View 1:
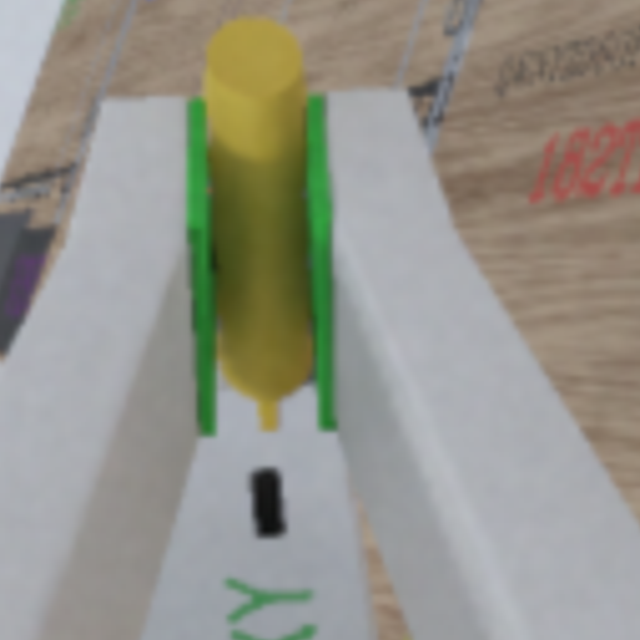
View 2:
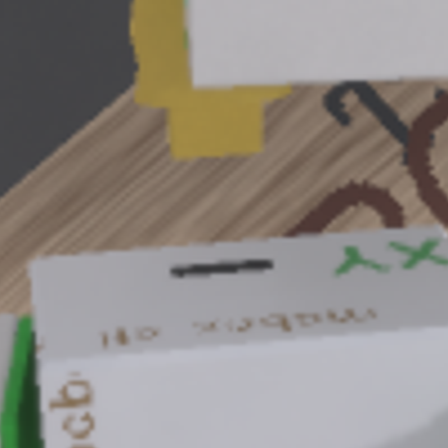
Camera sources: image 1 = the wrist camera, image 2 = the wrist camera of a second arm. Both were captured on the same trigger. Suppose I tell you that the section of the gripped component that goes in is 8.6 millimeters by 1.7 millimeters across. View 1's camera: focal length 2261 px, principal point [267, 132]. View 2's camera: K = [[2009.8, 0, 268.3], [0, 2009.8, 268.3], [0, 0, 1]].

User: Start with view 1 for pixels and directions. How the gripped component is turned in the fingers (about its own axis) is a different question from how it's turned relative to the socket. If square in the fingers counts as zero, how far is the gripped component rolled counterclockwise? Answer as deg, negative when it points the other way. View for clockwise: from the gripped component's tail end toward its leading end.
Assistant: +2

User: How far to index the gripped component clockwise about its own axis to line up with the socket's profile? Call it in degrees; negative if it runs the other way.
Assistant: 0
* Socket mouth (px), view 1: [267, 502]
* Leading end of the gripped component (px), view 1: [266, 403]
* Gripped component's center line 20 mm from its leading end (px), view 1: [259, 211]
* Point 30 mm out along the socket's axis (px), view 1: [257, 223]
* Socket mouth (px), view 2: [222, 268]
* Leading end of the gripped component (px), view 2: [216, 153]
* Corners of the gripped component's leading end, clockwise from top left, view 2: [171, 154], [258, 147], [261, 152], [173, 159]
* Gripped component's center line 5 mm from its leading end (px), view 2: [214, 101]
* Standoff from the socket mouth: 11.2 mm
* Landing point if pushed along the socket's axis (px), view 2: [222, 267]
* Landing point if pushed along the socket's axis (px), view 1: [270, 502]
